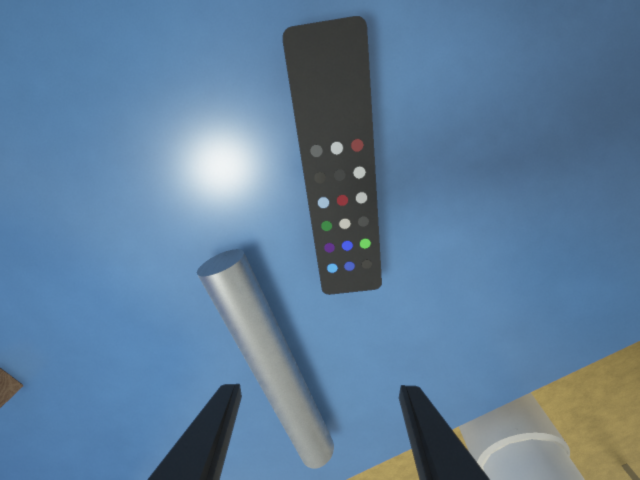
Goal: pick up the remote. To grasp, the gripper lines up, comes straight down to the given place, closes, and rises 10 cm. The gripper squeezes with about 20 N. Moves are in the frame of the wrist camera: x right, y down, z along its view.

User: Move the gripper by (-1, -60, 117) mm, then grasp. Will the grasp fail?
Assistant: Yes.

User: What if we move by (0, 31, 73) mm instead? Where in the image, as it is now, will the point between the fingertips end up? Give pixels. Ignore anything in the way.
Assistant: (320, 381)

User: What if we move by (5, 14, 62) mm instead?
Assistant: (328, 358)

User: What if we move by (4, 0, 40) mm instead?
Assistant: (329, 346)
